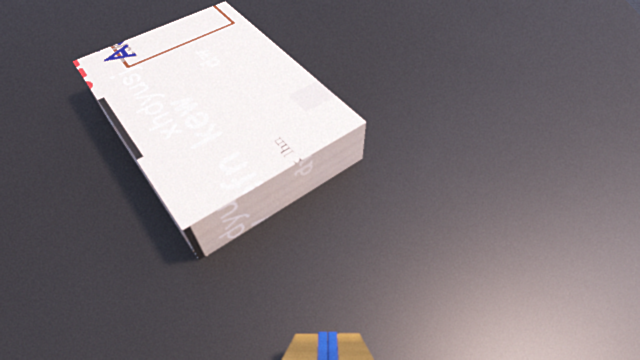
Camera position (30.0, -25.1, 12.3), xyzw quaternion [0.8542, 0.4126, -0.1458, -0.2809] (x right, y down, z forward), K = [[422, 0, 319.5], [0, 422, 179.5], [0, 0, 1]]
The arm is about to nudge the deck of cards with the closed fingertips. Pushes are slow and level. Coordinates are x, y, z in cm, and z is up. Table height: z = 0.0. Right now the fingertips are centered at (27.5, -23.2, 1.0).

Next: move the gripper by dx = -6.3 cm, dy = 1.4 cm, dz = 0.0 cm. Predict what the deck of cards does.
It slides along with almost no turn.
